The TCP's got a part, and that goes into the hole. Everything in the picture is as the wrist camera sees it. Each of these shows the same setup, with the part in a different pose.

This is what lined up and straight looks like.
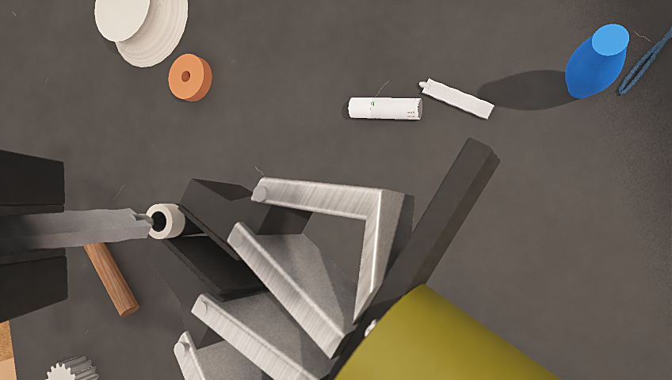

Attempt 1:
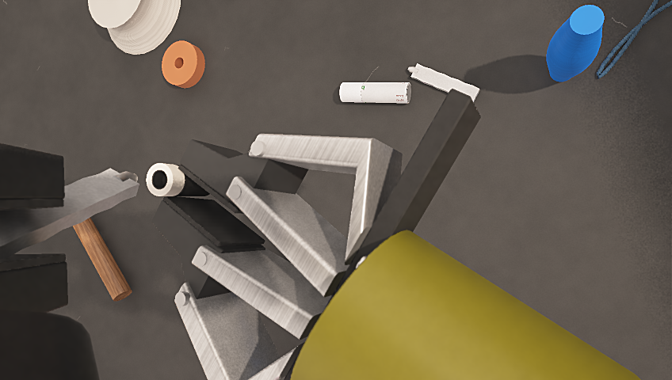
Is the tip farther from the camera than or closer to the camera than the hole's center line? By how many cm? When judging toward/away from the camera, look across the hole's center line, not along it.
0.01 cm farther
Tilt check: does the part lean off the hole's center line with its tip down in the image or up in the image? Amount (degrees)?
19° up
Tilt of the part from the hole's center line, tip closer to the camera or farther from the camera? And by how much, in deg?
7° farther
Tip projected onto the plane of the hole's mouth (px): (159, 178)
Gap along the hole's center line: 1.06 cm

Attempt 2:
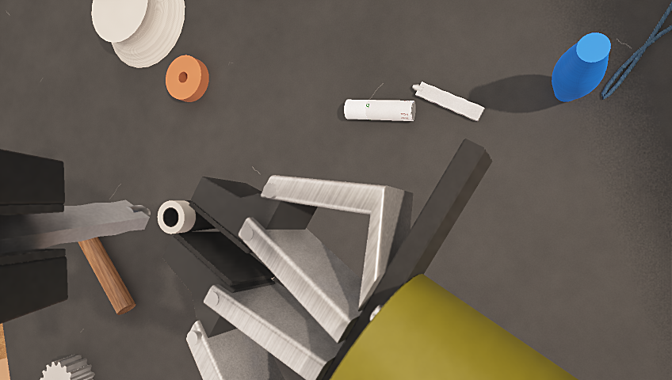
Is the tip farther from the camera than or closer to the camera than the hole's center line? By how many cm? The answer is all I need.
0.01 cm closer
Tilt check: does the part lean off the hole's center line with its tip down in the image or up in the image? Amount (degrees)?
4° up
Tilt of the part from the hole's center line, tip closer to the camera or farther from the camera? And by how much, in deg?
0°
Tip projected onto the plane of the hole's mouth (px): (170, 211)
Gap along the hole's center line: 1.04 cm

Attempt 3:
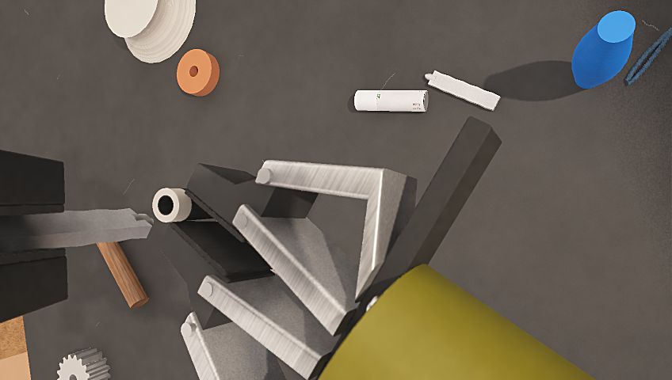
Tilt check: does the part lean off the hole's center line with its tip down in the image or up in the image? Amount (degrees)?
0°
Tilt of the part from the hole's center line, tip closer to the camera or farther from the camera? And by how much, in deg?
1° farther
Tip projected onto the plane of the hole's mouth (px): (165, 220)
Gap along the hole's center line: 0.62 cm

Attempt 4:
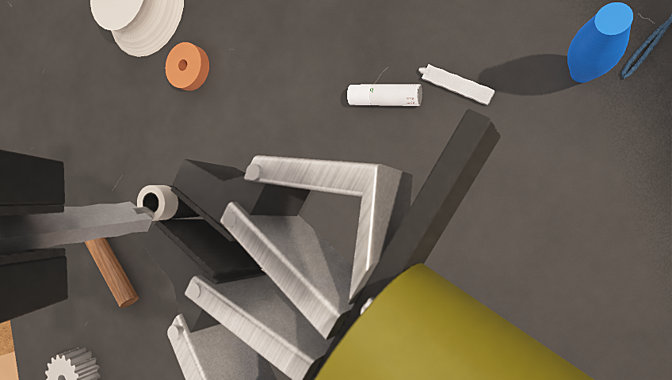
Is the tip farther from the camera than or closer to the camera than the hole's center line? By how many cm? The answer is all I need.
0.02 cm closer
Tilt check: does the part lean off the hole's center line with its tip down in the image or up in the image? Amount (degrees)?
2° up
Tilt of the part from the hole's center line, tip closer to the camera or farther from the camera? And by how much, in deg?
1° closer
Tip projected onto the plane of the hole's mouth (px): (151, 214)
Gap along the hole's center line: 0.02 cm
